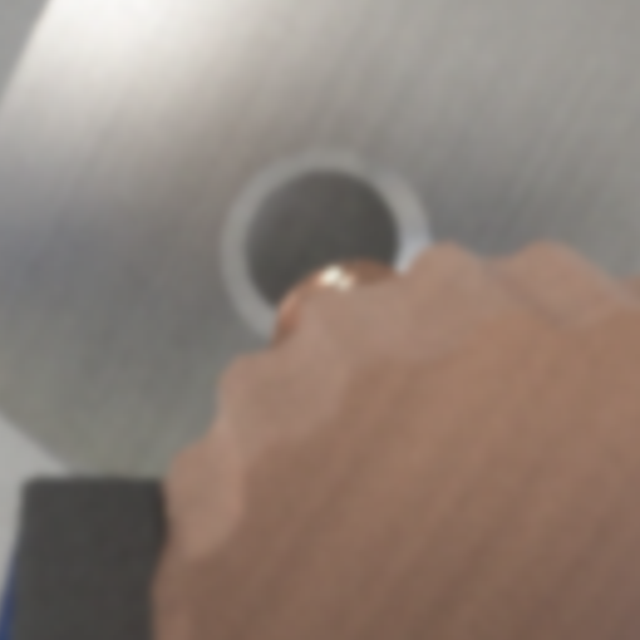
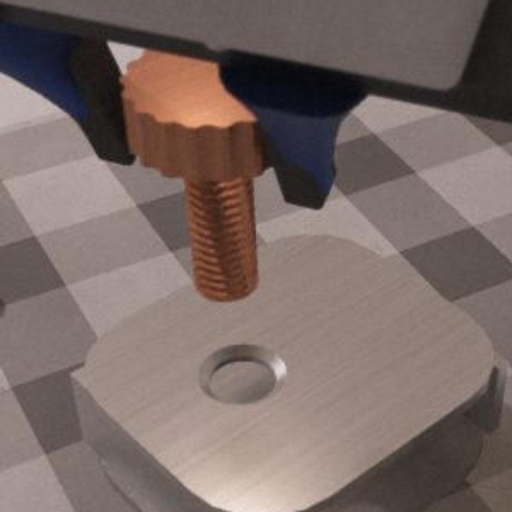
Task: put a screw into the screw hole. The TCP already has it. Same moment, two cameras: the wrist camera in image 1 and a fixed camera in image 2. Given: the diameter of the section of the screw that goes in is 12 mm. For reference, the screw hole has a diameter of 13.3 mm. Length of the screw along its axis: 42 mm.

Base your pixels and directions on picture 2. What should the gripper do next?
Shift the screw 1.8 mm right. Then guide it straight in.
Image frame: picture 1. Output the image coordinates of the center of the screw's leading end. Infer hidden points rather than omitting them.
(356, 346)
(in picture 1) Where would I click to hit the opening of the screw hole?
(326, 253)
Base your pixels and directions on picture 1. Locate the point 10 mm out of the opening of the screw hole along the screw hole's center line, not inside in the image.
(347, 284)
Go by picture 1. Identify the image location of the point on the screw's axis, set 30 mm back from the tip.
(468, 543)
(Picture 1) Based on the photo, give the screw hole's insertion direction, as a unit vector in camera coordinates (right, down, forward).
[0.01, -0.33, 0.94]
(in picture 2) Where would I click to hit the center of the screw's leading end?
(226, 283)
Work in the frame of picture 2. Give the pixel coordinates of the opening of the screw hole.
(242, 374)
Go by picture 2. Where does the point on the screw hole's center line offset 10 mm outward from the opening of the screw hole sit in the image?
(239, 336)
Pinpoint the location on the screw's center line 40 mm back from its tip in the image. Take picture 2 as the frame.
(212, 87)
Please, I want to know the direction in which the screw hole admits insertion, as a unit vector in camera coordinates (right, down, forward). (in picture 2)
[-0.01, 0.73, 0.69]
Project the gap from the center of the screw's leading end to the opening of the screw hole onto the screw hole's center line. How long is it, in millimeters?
23.2 mm
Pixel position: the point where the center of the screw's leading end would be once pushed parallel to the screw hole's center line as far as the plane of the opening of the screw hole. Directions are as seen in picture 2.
(233, 374)
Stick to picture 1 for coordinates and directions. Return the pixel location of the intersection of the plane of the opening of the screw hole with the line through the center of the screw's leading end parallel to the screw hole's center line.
(307, 262)
